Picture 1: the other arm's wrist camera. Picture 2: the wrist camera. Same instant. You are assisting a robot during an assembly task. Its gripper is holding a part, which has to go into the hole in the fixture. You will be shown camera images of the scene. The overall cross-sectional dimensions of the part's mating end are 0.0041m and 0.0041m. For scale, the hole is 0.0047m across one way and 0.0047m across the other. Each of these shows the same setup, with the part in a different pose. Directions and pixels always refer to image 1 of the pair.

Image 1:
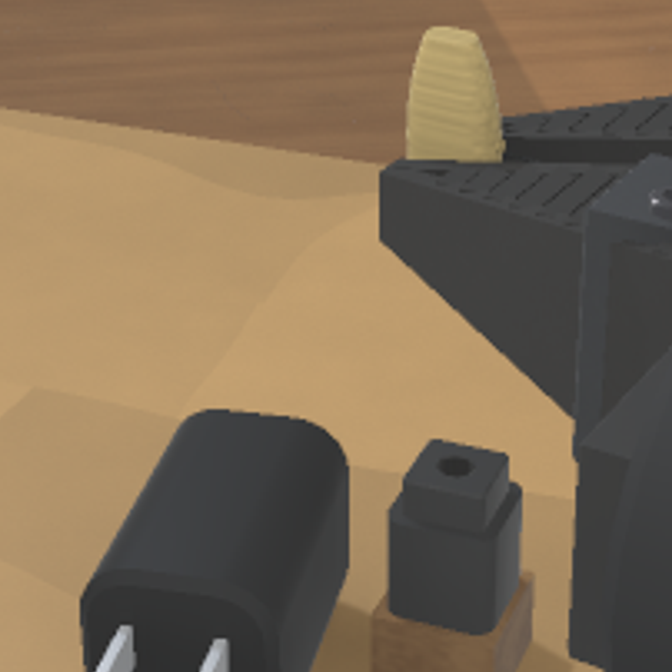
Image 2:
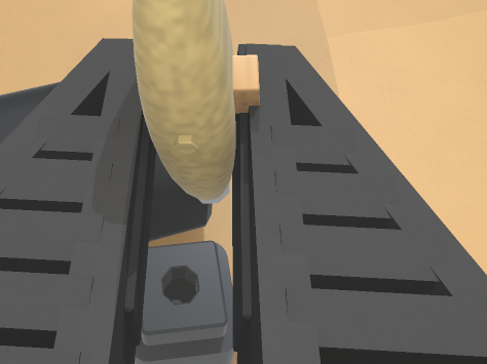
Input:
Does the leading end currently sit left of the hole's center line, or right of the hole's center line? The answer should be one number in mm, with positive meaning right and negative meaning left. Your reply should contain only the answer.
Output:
0
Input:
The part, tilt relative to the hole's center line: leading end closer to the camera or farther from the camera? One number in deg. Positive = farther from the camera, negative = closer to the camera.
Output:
+7
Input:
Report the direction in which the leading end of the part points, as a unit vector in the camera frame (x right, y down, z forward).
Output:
[0.06, 0.83, 0.55]
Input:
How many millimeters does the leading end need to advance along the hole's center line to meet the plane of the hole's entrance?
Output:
27 mm

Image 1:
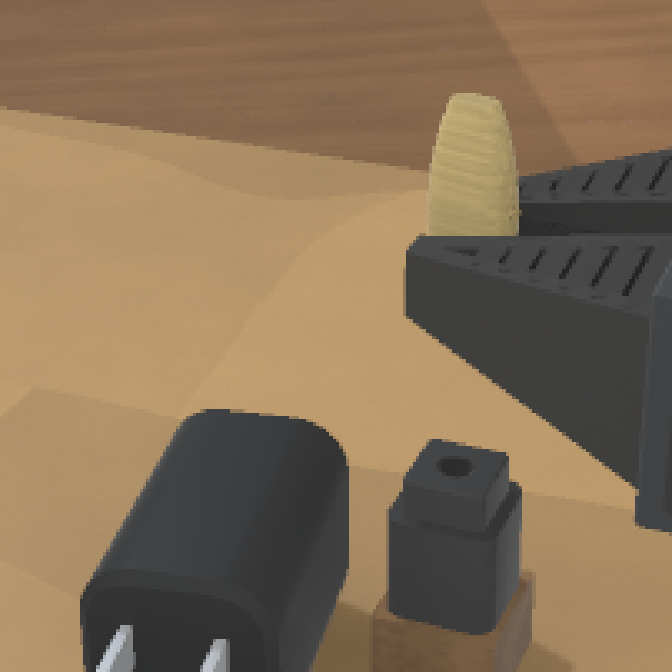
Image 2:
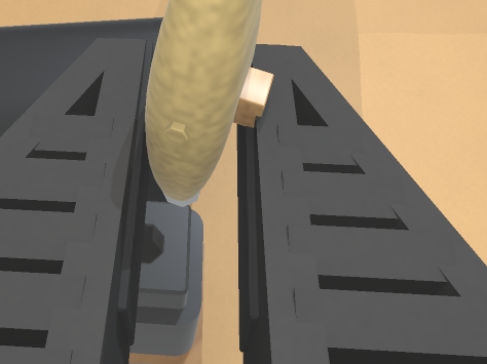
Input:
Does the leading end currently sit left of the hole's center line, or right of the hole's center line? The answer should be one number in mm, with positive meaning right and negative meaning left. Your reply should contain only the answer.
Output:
+1
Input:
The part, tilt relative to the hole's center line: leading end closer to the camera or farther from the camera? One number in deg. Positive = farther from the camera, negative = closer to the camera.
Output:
-2
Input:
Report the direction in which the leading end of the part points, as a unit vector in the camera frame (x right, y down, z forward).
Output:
[0.01, 0.91, 0.41]
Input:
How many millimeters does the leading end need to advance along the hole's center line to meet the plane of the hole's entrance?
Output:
16 mm

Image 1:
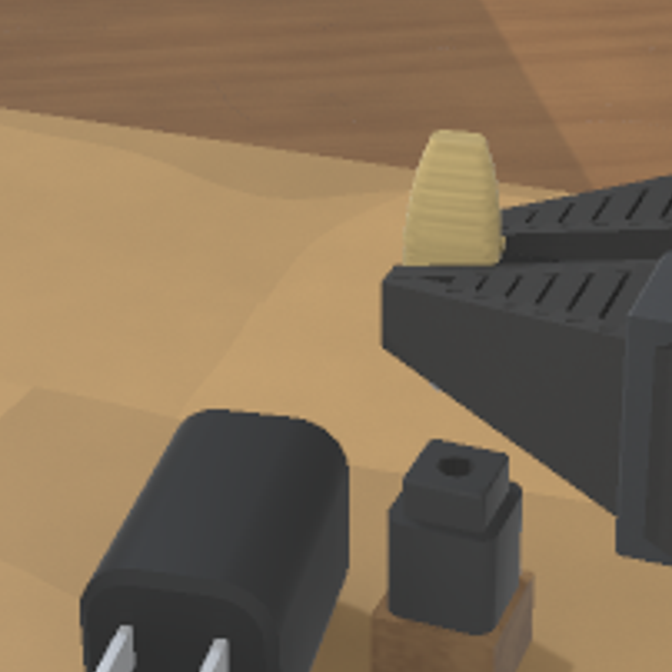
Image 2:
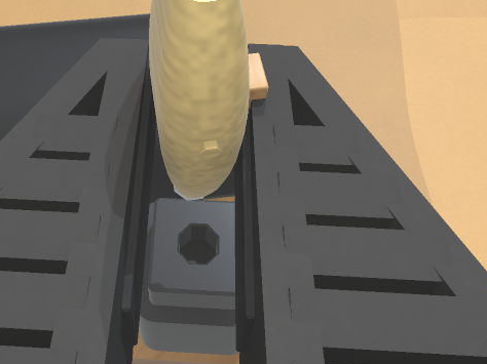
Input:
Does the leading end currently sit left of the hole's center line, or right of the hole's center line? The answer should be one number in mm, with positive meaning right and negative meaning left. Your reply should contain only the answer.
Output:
-2
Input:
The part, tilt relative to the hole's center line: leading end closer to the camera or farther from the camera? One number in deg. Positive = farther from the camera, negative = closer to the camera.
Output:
+1
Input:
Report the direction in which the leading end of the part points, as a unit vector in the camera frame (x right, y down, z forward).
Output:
[-0.03, 0.89, 0.46]
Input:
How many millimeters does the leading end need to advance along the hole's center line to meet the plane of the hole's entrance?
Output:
13 mm

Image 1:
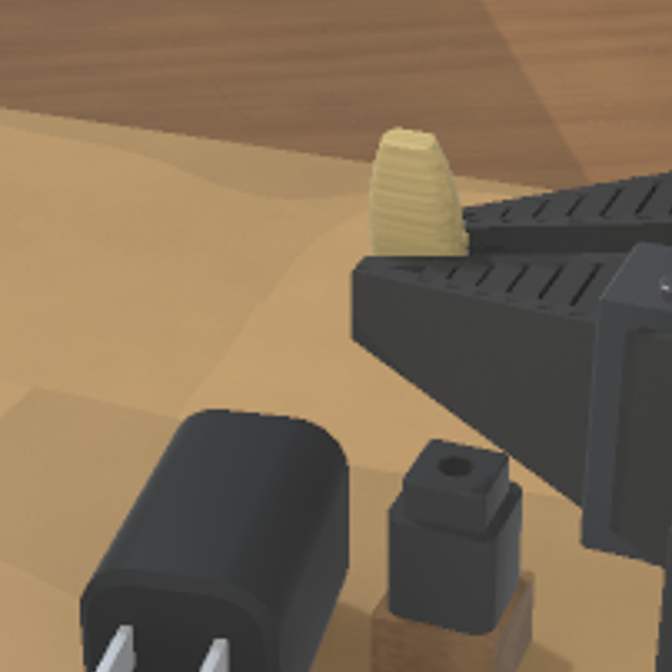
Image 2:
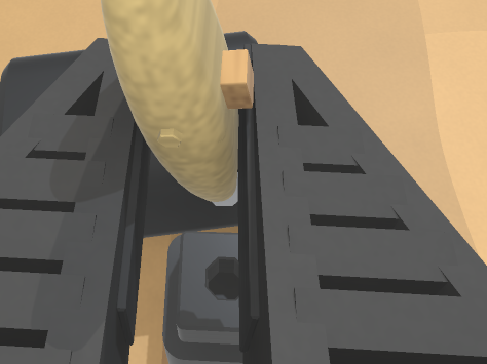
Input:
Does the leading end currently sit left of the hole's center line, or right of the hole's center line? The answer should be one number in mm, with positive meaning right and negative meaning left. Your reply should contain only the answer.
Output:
-4
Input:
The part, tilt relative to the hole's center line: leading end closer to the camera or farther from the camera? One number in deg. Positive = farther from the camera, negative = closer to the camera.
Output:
+10
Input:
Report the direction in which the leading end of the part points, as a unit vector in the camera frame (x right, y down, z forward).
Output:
[0.10, 0.80, 0.59]
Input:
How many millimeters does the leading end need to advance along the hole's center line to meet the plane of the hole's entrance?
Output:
15 mm

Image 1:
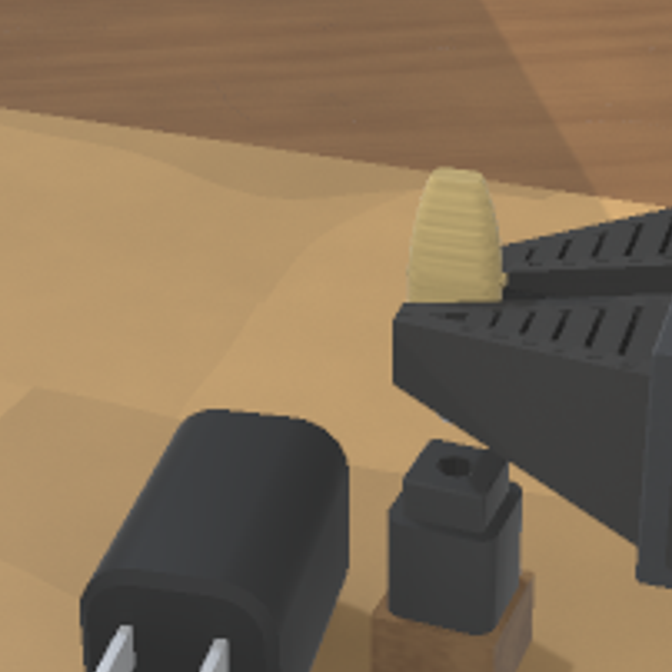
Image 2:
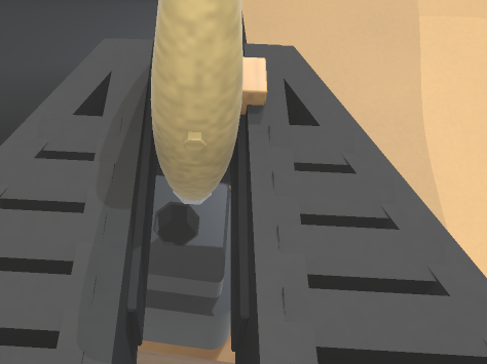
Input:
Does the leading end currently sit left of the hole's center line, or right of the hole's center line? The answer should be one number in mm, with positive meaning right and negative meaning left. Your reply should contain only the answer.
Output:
-1
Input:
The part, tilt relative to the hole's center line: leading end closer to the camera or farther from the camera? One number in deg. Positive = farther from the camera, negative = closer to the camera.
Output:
0
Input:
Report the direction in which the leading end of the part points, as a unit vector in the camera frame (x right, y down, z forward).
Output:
[0.01, 0.89, 0.45]
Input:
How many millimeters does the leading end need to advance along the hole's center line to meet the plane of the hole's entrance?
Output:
7 mm

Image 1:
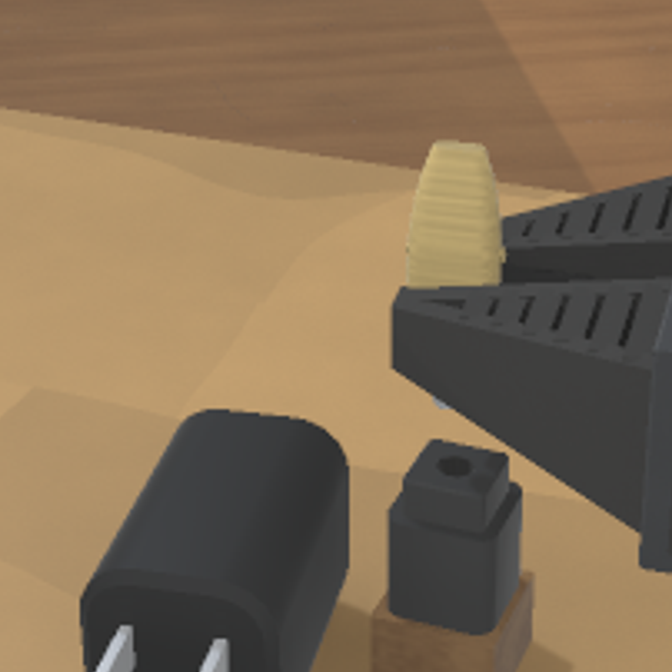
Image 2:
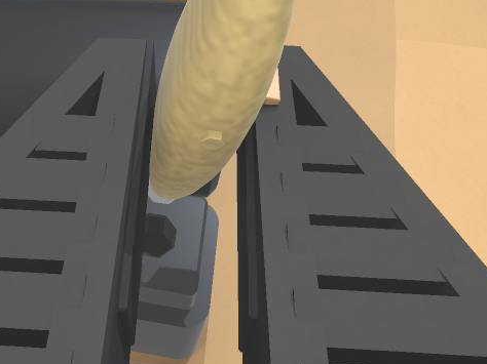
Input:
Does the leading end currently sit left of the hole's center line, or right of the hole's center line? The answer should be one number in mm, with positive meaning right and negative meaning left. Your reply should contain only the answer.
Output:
-1
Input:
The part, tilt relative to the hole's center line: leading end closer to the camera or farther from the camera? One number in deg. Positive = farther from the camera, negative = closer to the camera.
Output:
-9
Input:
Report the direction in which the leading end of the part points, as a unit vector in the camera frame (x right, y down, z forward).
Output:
[-0.02, 0.95, 0.31]
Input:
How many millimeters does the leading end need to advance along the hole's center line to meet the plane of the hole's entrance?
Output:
9 mm
